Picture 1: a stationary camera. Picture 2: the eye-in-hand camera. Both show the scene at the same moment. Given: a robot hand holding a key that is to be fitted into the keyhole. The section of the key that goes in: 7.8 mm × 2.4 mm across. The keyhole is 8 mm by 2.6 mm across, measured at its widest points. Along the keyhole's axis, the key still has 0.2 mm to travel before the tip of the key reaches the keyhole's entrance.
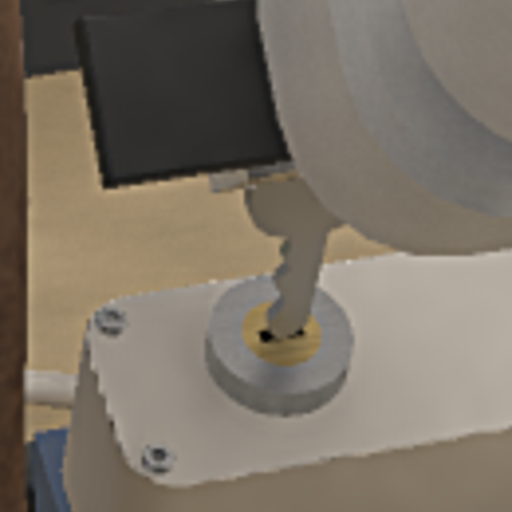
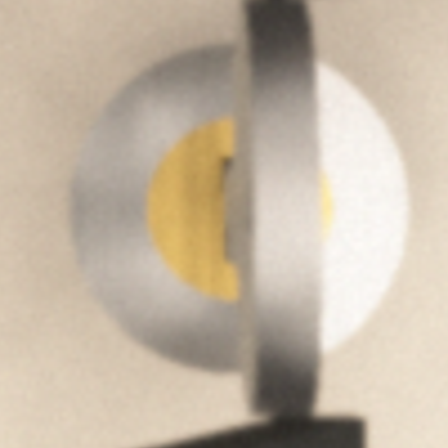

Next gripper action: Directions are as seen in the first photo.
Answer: It's lined up and straight, so guide it straight in.
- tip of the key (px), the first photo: [281, 332]
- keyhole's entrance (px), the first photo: [281, 333]
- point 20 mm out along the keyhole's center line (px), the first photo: [298, 259]
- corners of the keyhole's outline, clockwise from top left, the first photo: [257, 330], [301, 323], [306, 335], [261, 343]
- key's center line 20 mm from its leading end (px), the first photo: [298, 258]
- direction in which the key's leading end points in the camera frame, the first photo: [-0.12, 0.74, 0.66]
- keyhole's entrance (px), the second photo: [241, 209]
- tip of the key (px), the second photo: [241, 208]
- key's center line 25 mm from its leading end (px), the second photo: [260, 207]
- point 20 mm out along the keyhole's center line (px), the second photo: [253, 208]
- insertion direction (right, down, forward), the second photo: [-0.23, 0.00, 0.97]
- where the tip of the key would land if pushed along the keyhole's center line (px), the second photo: [241, 208]
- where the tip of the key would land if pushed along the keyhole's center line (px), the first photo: [281, 333]
